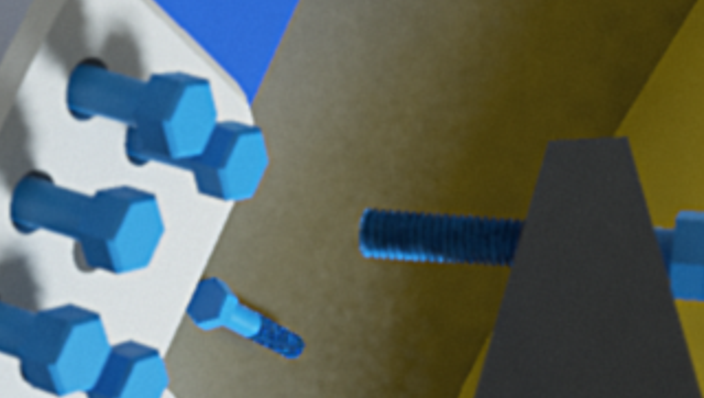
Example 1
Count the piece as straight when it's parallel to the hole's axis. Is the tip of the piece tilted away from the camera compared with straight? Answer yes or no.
no
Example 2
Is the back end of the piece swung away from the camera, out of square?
Yes
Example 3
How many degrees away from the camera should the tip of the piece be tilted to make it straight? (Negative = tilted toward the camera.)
11°
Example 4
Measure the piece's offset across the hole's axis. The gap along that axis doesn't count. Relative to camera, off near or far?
Near
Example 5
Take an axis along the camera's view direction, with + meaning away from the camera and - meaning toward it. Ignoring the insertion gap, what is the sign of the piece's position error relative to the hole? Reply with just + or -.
-
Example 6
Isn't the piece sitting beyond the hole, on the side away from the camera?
No
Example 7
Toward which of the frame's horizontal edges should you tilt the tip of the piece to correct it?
Toward the top edge
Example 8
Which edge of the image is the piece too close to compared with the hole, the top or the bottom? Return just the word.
top
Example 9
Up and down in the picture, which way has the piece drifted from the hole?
Up
